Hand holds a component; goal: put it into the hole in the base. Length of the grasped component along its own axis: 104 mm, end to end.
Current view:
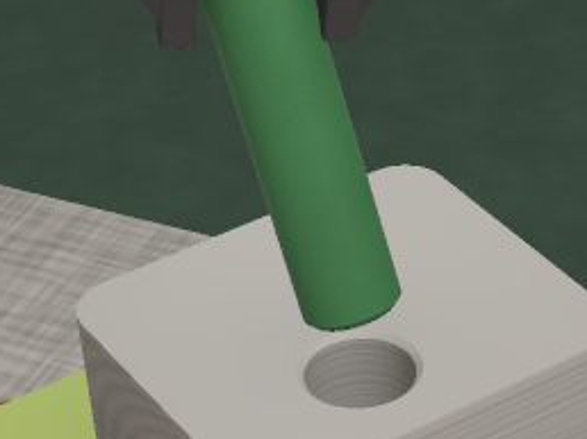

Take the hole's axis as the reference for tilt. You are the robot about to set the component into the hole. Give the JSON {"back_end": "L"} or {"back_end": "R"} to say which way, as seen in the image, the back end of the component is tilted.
{"back_end": "L"}
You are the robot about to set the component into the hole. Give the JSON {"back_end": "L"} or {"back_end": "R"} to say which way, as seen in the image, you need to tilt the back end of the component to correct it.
{"back_end": "R"}
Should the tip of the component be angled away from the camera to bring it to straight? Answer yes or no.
yes
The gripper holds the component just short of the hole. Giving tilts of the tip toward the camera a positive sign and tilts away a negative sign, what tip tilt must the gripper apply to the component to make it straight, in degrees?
-14.8°
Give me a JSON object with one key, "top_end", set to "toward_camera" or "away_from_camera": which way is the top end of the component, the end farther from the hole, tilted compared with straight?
{"top_end": "away_from_camera"}
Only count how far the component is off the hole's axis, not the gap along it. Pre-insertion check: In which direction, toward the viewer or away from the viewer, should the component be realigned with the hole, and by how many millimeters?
Toward the viewer, 6.7 mm
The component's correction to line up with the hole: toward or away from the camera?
Toward
